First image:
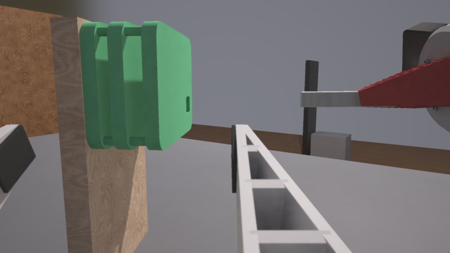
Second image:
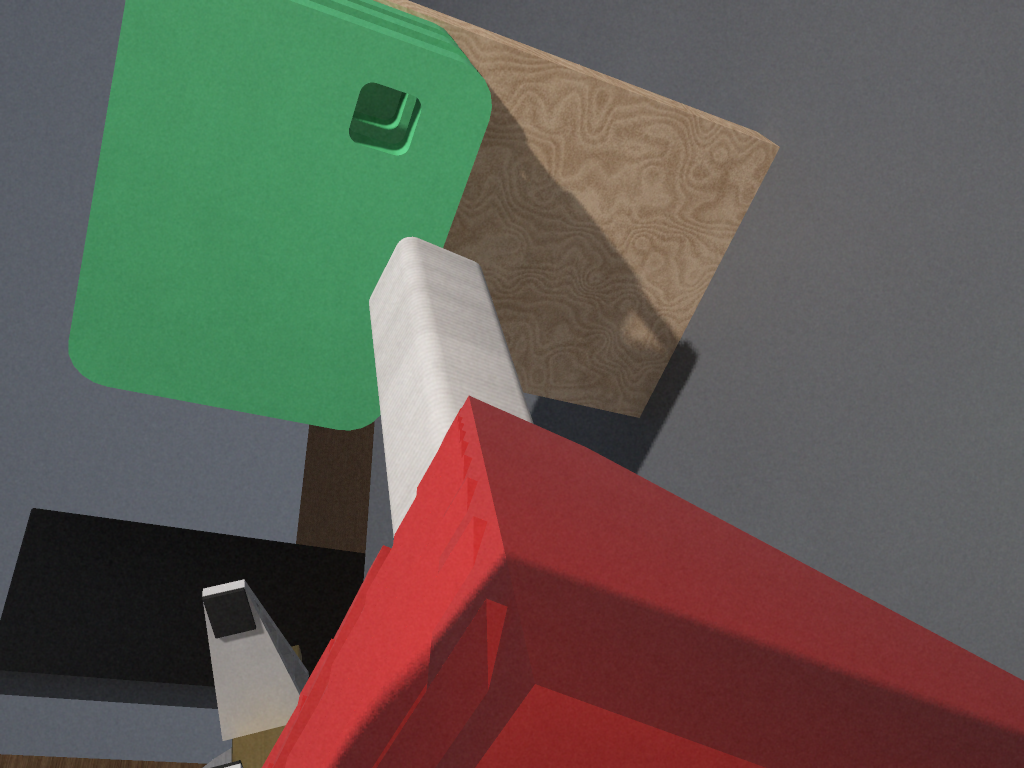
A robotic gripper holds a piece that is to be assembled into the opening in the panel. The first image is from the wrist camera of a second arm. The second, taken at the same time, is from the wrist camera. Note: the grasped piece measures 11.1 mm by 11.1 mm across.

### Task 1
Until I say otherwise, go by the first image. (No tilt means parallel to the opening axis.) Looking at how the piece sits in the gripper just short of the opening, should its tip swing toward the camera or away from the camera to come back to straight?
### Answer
Its tip should swing 3° toward the camera.
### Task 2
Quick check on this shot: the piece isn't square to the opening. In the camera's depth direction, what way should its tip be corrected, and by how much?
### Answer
Toward the camera, 3°
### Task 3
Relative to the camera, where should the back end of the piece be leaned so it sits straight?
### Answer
Away from the camera
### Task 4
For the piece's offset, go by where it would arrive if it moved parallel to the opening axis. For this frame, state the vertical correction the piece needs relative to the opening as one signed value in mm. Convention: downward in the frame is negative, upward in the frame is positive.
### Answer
-5 mm
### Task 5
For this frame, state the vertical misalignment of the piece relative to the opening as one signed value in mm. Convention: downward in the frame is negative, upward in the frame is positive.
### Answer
+5 mm
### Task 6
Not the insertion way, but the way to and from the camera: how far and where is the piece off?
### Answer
2 mm too far from the camera
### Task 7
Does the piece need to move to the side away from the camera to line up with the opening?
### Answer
No
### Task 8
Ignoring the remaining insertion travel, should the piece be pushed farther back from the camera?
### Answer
No.
